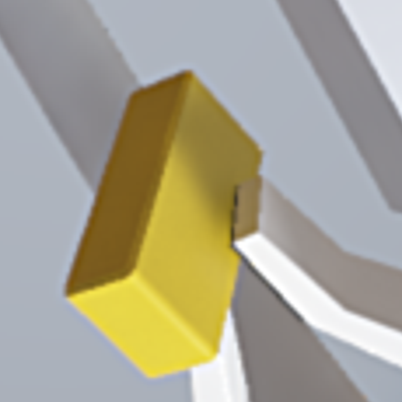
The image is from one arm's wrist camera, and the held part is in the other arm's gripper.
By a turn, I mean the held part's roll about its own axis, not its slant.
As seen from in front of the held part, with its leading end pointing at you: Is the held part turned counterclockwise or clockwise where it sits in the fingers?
Clockwise
